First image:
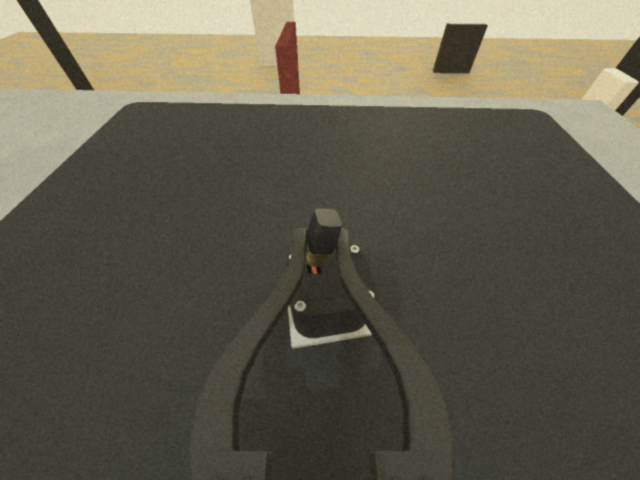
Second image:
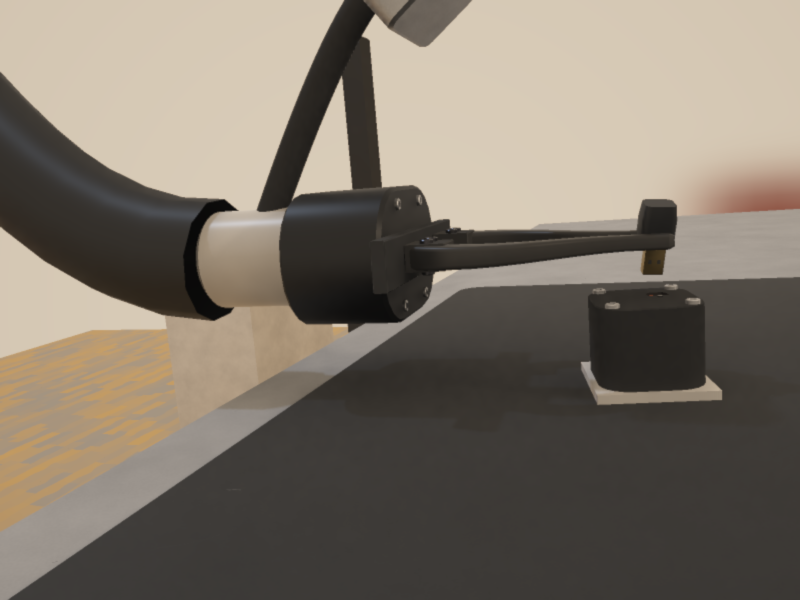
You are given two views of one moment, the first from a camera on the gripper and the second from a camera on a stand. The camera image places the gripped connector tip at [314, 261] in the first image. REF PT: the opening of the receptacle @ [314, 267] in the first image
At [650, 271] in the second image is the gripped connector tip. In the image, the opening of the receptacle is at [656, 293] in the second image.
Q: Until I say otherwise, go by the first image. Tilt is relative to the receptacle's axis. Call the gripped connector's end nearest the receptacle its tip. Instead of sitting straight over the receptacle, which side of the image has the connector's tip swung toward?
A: Left
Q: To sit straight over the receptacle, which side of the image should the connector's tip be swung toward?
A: Right
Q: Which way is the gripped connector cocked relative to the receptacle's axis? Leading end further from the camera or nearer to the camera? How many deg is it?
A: 7° nearer
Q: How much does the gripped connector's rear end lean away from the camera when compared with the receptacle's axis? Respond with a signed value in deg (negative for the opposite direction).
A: 7
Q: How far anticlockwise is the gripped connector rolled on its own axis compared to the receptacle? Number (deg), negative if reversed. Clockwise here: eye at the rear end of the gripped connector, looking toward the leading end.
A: 1
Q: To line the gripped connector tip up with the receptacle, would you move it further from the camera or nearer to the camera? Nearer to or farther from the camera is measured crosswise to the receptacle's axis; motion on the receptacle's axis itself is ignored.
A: Further
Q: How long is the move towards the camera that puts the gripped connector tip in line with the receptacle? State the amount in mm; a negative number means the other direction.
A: -2.1
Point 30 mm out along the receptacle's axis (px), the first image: [312, 231]
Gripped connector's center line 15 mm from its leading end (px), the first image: [320, 240]
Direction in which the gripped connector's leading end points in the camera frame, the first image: [-0.23, 0.69, 0.68]
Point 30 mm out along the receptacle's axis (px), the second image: [654, 221]
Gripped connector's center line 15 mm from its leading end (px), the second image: [655, 237]
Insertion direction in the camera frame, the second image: [0.08, 0.98, 0.16]
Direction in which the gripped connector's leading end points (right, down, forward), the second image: [0.02, 0.91, 0.41]
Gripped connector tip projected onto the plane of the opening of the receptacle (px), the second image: [651, 294]
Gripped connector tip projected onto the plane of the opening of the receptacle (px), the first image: [314, 271]
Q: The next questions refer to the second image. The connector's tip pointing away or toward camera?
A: away
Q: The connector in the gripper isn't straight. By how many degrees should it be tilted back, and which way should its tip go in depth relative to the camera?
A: 13°, tip toward the camera
